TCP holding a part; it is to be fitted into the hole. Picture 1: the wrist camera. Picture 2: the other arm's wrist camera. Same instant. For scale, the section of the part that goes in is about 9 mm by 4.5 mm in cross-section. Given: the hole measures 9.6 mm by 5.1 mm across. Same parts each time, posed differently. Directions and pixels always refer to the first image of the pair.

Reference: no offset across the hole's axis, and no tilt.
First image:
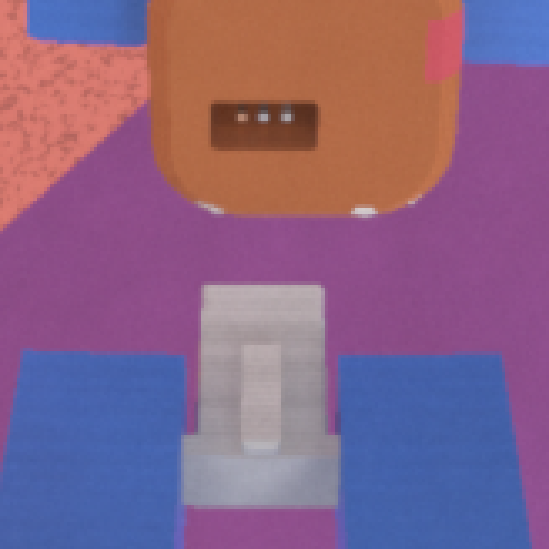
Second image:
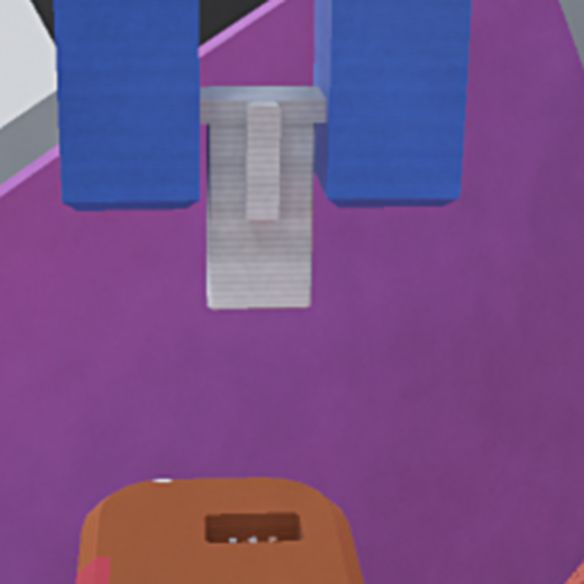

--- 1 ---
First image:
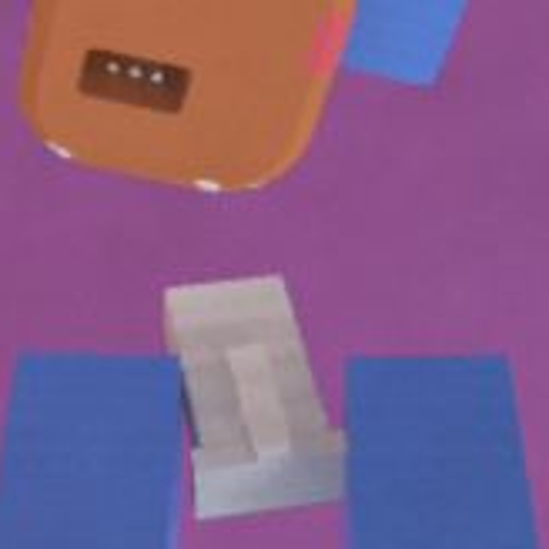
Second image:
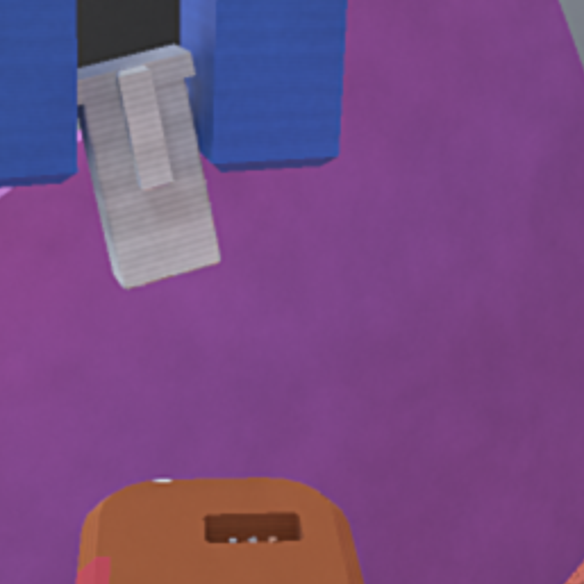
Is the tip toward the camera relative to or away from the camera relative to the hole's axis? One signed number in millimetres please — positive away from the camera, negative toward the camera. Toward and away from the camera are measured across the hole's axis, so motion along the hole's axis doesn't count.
1.8

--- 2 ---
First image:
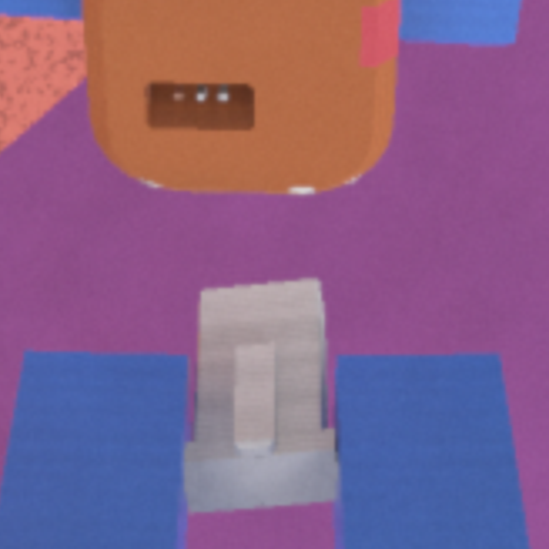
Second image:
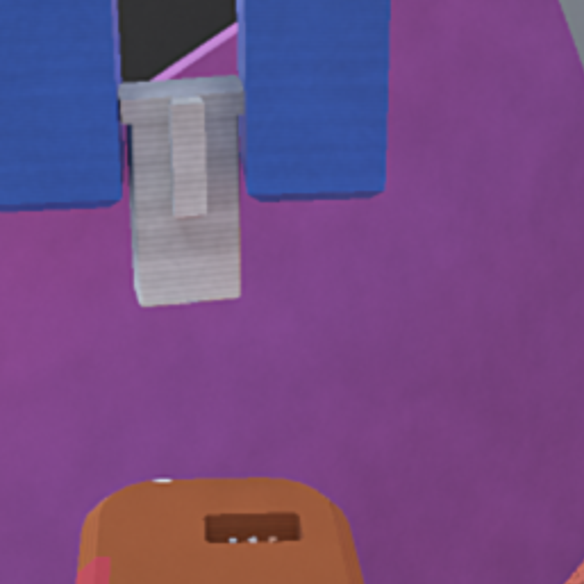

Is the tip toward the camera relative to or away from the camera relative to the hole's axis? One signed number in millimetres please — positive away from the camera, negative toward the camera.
-0.6

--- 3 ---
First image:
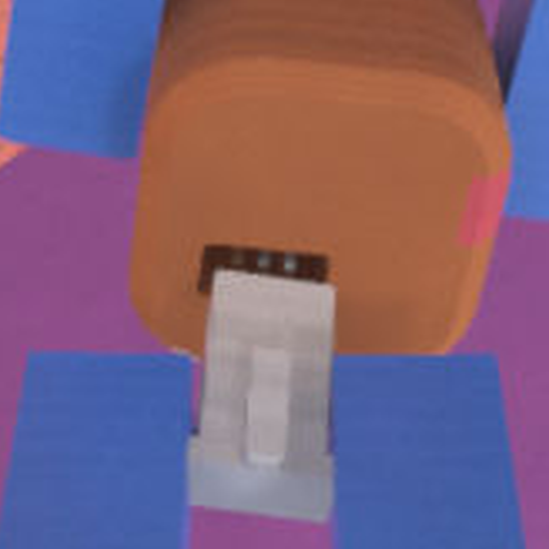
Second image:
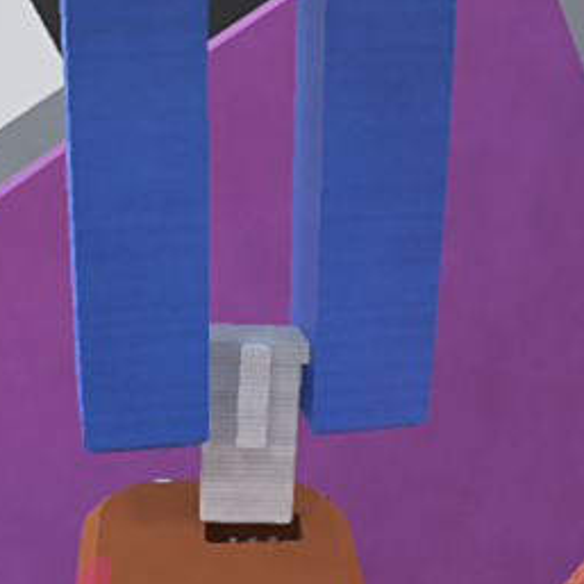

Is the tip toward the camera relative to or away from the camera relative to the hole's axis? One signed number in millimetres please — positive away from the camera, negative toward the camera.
1.3
